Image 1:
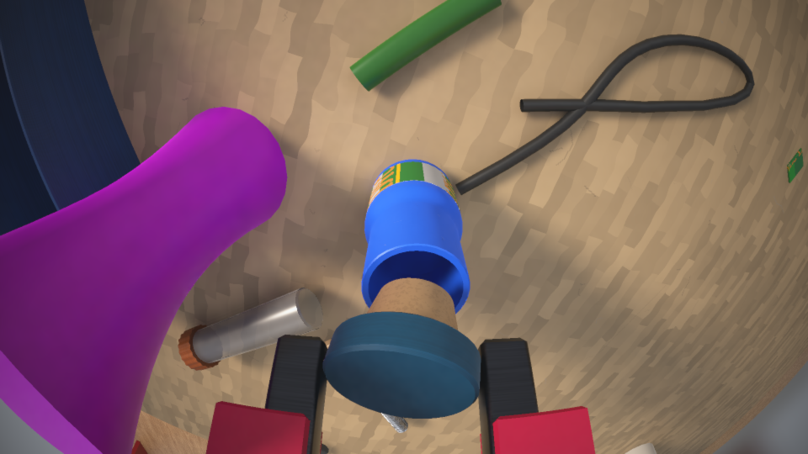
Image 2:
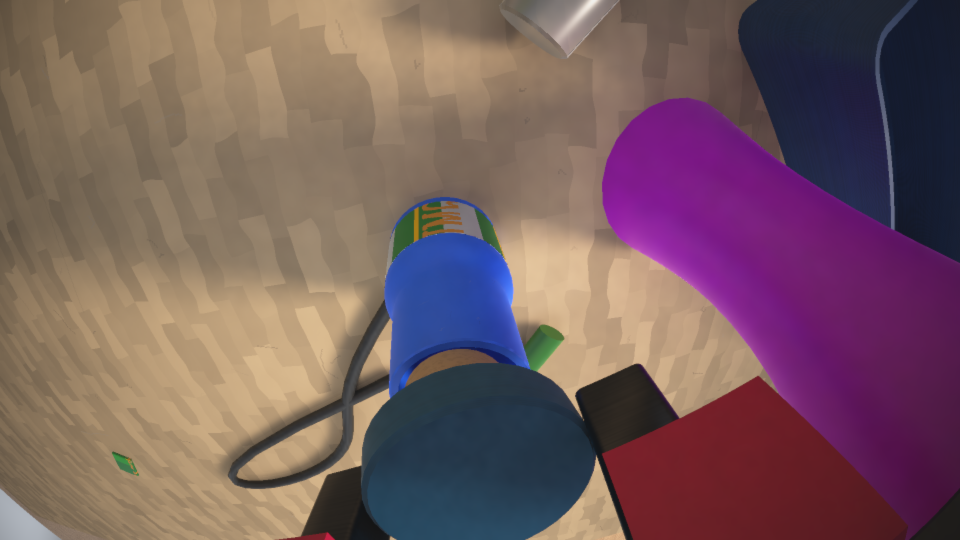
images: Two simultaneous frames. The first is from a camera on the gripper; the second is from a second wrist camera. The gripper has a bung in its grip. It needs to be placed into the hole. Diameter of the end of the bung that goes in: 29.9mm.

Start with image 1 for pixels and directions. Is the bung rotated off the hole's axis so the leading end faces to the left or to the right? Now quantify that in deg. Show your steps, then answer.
Leading end at [415, 304]
30 mm back along its center line: [398, 390]
If it were straight, that would be at [417, 381]
The difference has a component of 19.6 px to the left
At about 3.92 px/mm, that's 19.6 / 3.92 = 5.0 mm
Its rear end leans asin(5.0 / 30) = 10° that way, so its leading end points to the right
Final answer: 10° right
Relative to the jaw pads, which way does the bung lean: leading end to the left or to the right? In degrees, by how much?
9° right
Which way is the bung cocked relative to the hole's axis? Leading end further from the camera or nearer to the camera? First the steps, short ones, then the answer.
If it were straight, the bung would be seen about 41° from end-on
It's seen about 51° from end-on
Its rear end leans 51 - 41 = 10° further from the camera, so its leading end points nearer to the camera
Final answer: Nearer
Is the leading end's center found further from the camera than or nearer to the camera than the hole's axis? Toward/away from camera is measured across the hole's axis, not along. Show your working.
Image 1: leading end at [415, 304], hole at [415, 290]
Image 2: leading end at [456, 394], hole at [461, 393]
Let g be the gap along the axis, d the offset away from image 1's camera, and s the offset to the right in image 1
s ≈ -0.2 mm
In image 1 it looks 4.4 mm out along the axis: 0.63 g + 0.78 d = 4.4
In image 2 it looks 0.2 mm out along the axis: 0.76 g - 0.6 d + 0.26 s = 0.2
Solving: g = 2.9 mm, d = 3.3 mm
Final answer: Further
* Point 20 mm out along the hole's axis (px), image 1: [417, 336]
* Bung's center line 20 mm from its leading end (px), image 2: [473, 454]
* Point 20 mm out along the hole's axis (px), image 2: [471, 463]
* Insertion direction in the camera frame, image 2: [-0.13, -0.53, 0.84]
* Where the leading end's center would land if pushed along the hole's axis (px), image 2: [455, 385]
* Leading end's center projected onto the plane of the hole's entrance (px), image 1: [415, 298]
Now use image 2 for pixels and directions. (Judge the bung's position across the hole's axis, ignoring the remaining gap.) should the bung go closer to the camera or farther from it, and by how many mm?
farther from the camera, 3.1 mm
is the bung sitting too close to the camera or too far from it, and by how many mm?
too close to the camera, 3.1 mm
